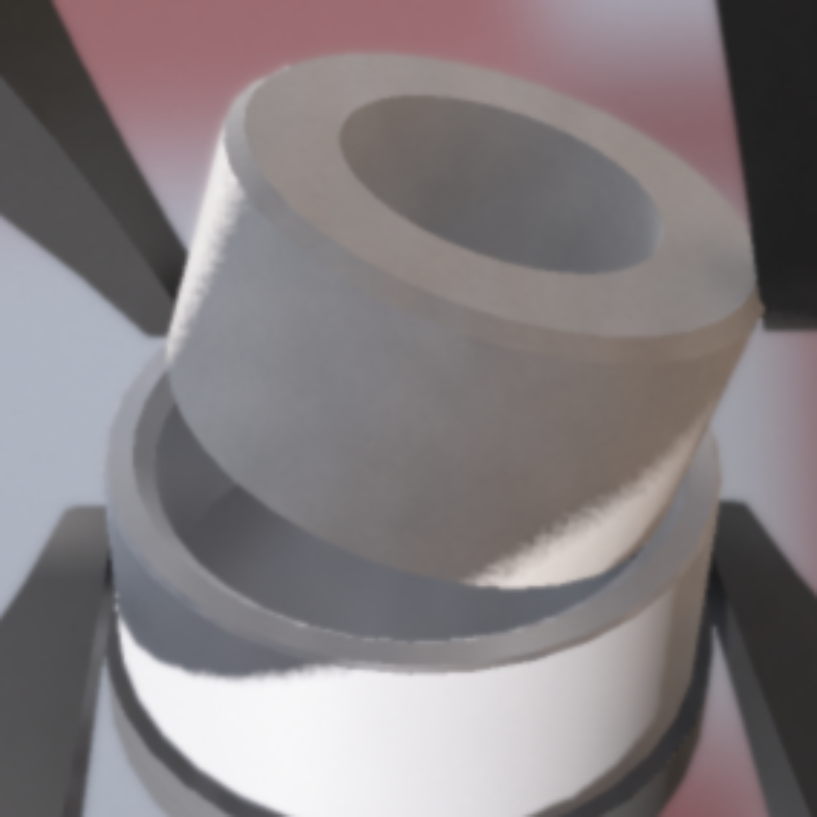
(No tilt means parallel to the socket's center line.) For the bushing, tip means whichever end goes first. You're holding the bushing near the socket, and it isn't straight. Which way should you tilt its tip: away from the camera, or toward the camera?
away

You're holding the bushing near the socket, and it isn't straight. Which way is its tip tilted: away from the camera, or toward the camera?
toward

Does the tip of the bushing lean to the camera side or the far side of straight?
It leans to the camera side, by 3°.

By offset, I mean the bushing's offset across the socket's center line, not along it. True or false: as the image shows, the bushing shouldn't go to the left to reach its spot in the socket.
False

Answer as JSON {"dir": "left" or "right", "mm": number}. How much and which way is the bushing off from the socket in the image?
{"dir": "right", "mm": 0.9}

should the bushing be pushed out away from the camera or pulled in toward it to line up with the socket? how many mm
pushed out away from the camera, 2.3 mm

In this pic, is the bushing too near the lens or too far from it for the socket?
Too near

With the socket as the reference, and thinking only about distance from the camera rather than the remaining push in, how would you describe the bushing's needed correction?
Further from the camera

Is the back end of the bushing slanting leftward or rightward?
It slants rightward.
